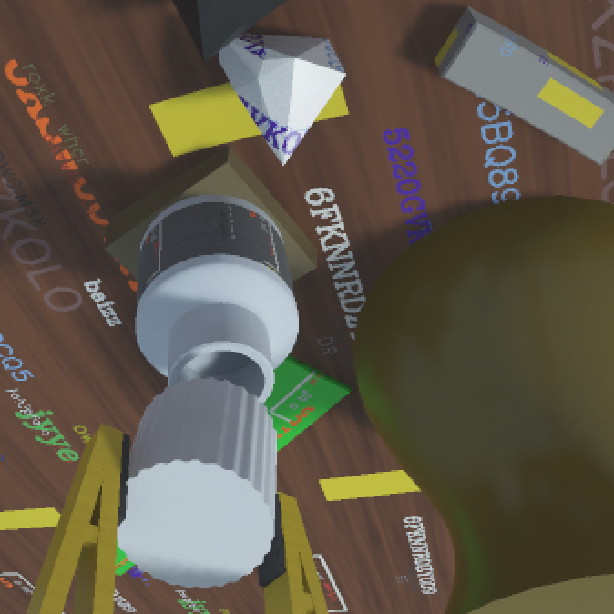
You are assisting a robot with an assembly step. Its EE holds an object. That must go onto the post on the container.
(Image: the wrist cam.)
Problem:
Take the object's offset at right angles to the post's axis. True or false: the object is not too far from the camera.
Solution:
False
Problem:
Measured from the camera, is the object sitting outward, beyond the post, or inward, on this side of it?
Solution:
Outward
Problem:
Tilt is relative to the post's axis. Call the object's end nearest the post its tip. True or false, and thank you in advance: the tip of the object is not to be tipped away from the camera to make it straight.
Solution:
True
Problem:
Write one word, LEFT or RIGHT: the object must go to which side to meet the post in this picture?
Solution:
RIGHT
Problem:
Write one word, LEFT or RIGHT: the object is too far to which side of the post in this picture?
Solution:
LEFT
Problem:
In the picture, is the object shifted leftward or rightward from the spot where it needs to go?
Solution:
It's shifted leftward.
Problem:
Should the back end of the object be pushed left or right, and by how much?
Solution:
Right, 6°
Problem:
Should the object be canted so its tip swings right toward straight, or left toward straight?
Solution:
Left
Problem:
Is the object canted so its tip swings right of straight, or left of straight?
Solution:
Right
